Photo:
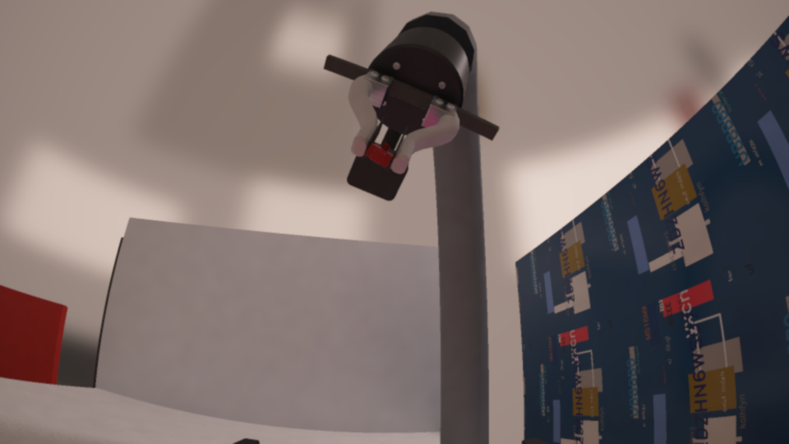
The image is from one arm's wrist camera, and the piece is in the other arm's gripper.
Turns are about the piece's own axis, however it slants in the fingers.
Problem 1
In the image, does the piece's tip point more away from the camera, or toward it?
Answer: toward
